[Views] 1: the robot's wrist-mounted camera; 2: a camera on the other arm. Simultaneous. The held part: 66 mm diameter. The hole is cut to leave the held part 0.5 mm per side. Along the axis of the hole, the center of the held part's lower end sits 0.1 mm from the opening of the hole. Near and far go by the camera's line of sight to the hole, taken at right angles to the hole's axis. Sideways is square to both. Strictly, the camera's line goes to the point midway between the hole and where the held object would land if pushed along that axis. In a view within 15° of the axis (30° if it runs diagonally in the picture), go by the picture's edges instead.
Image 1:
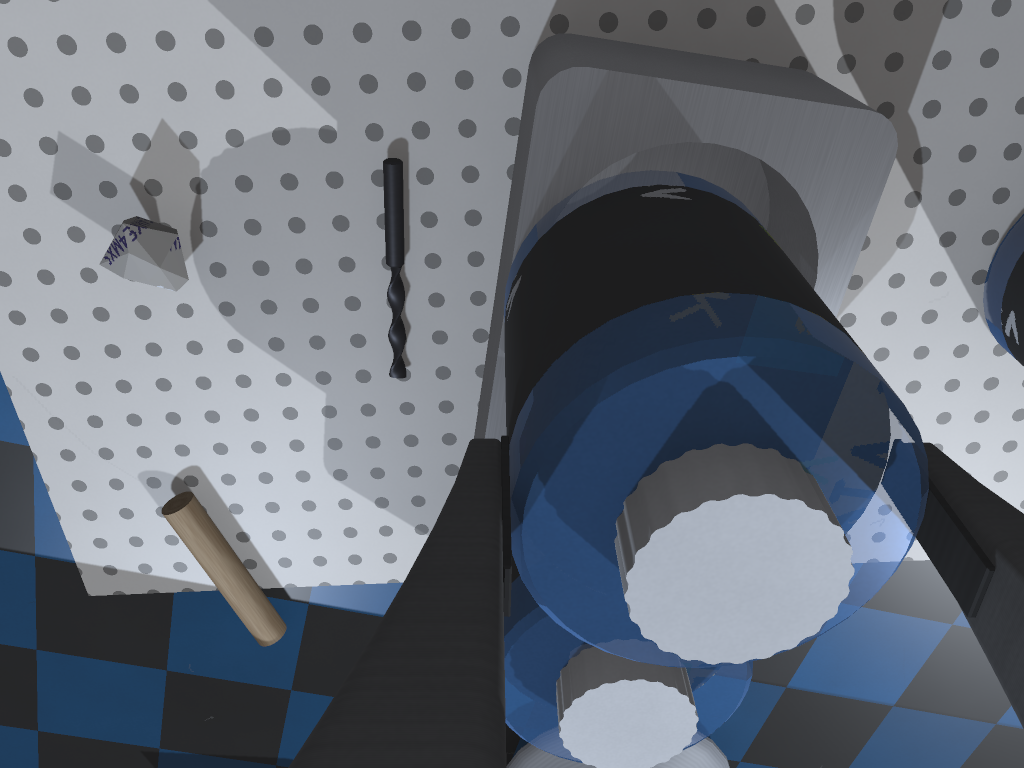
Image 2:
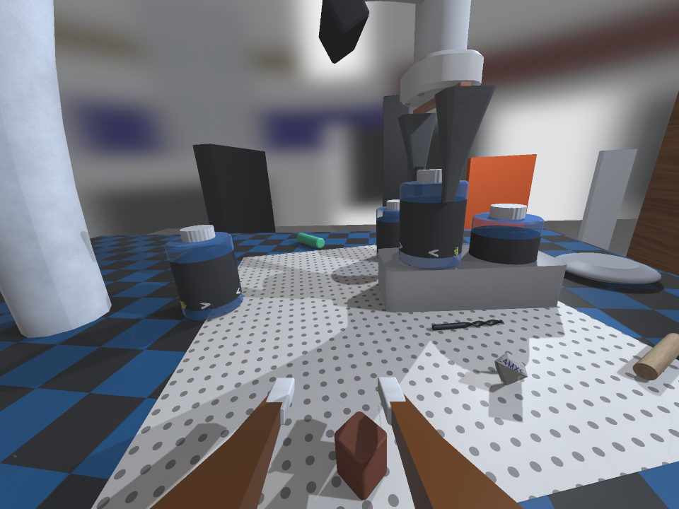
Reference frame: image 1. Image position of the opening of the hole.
[677, 282]

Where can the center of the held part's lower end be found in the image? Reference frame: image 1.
[640, 302]

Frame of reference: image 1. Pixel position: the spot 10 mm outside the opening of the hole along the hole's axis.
[685, 300]

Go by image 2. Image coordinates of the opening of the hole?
[420, 257]

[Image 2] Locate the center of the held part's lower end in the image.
[428, 259]

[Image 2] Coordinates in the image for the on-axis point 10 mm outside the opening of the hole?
[421, 249]

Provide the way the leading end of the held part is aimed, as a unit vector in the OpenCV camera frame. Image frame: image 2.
[0.05, 0.95, 0.31]

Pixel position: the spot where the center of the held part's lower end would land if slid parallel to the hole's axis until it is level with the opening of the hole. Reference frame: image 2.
[428, 259]

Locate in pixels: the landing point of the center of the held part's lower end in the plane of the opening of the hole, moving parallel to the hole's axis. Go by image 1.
[640, 302]

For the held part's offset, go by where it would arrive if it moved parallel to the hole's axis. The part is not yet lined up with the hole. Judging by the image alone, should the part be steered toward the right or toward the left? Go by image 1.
Toward the right

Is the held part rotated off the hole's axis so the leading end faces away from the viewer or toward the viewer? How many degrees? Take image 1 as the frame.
0 degrees

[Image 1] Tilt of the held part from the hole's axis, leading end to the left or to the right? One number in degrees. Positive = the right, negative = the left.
0

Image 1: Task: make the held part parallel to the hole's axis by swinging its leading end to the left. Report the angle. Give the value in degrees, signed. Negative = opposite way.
0

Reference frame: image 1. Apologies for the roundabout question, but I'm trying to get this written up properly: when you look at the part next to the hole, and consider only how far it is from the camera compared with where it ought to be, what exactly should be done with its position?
Move it closer to the camera

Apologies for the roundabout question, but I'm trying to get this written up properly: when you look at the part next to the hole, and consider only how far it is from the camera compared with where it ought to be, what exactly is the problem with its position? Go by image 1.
It's too far from the camera
